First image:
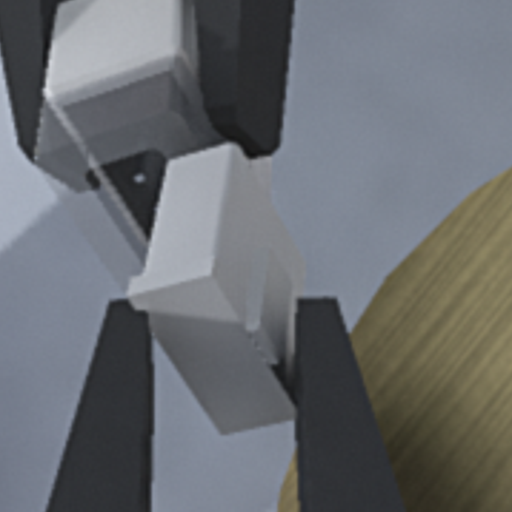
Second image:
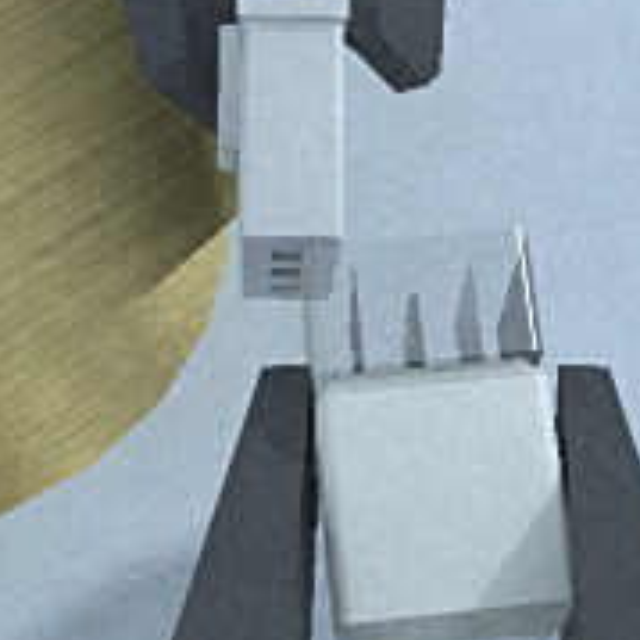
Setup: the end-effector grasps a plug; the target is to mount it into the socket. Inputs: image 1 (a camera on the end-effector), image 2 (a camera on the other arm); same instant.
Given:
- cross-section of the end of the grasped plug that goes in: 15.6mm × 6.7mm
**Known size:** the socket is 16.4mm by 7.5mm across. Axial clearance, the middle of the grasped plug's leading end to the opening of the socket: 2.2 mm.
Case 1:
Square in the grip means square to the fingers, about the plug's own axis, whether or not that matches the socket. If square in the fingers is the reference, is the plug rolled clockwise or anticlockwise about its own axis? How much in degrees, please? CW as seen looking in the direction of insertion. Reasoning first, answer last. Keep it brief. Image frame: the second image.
Across its leading end, its midline runs from (237, 272) to (337, 272)
Square in the fingers, that would run from (242, 277) to (334, 267)
So it's rolled about 25° anticlockwise
Answer: 25° anticlockwise
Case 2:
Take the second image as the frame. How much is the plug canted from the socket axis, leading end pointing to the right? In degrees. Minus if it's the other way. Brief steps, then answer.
Leading end at (287, 272)
10 mm back along its center line: (289, 130)
If it were straight, that would be at (275, 134)
The difference has a component of 14.6 px to the right
At about 14.6 px/mm, that's 14.6 / 14.6 = 1.0 mm
Its rear end leans asin(1.0 / 10) = 6° that way, so its leading end points to the left
Answer: -6
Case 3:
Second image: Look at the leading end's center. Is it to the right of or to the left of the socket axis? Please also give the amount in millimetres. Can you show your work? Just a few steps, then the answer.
Leading end at (287, 272), socket at (406, 293)
Gap along the axis ≈ 2.2 mm
Pushed straight in, it lands at (290, 304)
Its miss has a component of 116.5 px to the left
Scale that way ≈ 15.06 px/mm
Offset = 116.5 / 15.06 = 7.7 mm
Answer: 7.7 mm left
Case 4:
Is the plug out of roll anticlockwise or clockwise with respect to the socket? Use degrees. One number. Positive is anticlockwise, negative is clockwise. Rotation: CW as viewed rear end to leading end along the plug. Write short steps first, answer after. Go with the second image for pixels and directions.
Across its leading end, its midline runs from (237, 272) to (337, 272)
Matched to the socket, that would run from (237, 272) to (338, 272)
So it's rolled about 2° anticlockwise
Answer: 2
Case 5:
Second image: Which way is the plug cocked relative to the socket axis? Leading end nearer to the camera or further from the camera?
further
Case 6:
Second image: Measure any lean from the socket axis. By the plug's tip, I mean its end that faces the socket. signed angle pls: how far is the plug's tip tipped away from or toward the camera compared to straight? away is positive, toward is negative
+3°
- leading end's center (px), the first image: (238, 213)
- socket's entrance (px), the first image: (159, 221)
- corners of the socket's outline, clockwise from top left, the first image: (80, 171), (158, 145), (233, 267), (160, 290)
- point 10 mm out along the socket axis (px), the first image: (155, 303)
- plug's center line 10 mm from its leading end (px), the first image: (226, 295)
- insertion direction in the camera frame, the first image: [-0.02, -0.61, 0.79]
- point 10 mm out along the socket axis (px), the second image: (390, 154)
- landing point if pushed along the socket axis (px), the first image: (238, 196)
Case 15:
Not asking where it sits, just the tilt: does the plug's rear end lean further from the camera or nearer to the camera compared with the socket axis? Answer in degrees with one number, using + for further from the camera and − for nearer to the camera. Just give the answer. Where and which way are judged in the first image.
-1
